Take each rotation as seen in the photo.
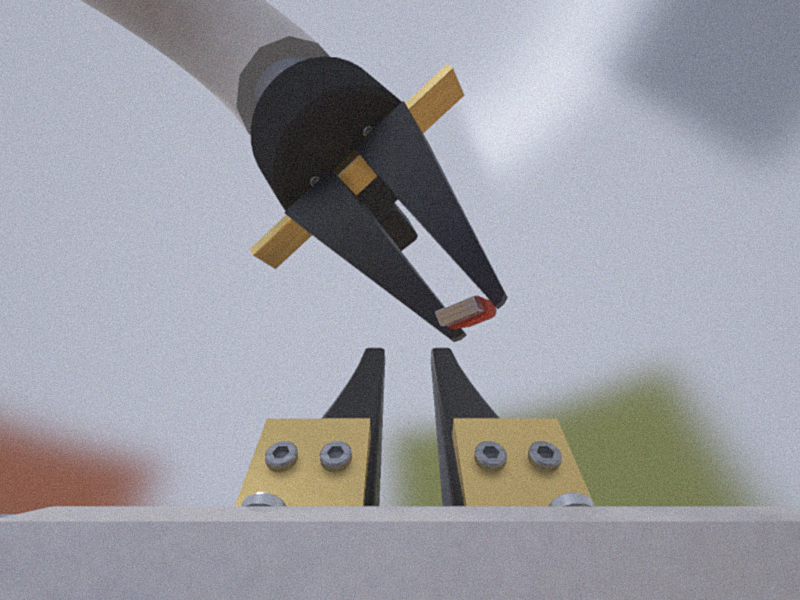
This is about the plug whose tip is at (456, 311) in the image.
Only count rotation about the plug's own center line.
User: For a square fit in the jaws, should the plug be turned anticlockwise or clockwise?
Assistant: Anticlockwise
